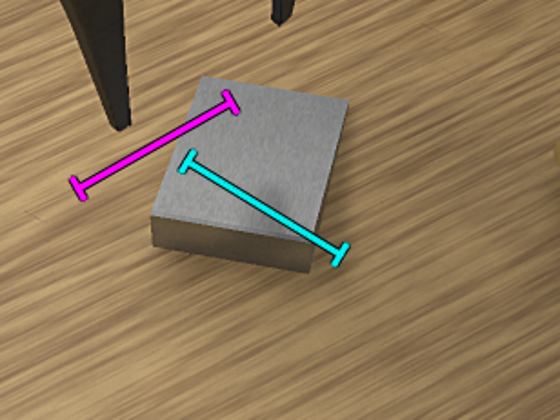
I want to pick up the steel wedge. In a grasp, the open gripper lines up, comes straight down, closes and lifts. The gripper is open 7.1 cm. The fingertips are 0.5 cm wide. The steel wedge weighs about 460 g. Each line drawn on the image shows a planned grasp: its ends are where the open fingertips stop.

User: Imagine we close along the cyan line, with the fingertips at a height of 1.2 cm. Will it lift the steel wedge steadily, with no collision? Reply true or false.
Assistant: false
